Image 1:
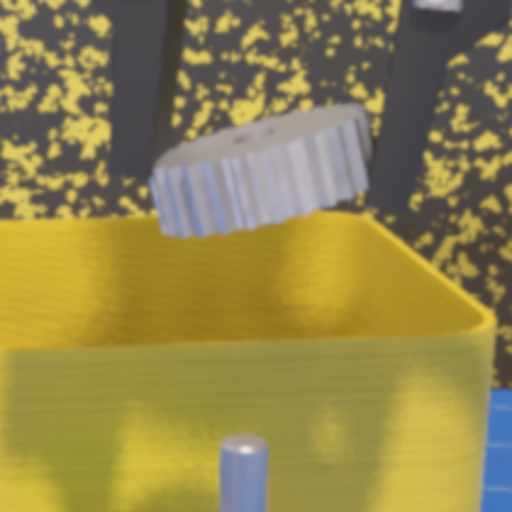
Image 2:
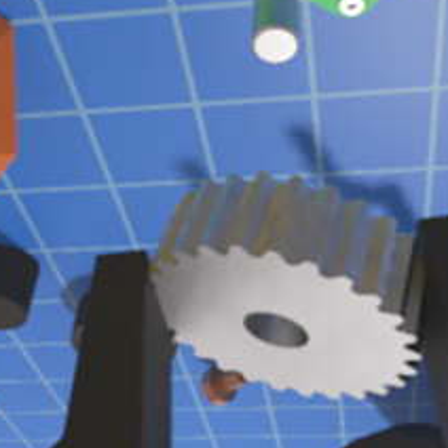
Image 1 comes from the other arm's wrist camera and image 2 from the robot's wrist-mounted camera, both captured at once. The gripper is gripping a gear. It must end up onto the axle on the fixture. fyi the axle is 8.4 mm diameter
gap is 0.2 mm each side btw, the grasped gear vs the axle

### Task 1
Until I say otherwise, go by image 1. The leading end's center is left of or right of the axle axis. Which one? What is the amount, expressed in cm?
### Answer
Right, 0.29 cm
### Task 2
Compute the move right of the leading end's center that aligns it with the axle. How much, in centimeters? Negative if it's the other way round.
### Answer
-0.29
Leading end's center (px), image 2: [296, 259]
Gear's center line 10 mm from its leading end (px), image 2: [278, 321]
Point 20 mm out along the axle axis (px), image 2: [274, 127]
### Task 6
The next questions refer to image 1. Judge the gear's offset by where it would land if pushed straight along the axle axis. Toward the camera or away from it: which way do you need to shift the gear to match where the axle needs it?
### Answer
Away
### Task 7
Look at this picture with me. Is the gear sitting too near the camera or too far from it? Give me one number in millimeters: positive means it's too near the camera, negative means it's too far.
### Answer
+3.2 mm
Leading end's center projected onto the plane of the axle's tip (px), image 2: [294, 57]
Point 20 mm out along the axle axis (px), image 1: [248, 331]
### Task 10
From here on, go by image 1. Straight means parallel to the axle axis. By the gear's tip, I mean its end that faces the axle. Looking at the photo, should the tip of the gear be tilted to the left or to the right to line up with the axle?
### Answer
To the left.
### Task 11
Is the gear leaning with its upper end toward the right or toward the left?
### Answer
Its upper end is leaning toward the left.
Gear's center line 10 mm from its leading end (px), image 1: [256, 143]
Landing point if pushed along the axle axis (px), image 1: [261, 447]
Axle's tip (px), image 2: [275, 46]
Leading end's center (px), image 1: [270, 202]
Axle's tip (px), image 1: [244, 441]
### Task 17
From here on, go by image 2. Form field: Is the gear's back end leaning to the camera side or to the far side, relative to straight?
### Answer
The back end leans 2° to the far side.
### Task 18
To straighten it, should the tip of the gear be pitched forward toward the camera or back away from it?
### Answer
The tip should be pitched back away from the camera.
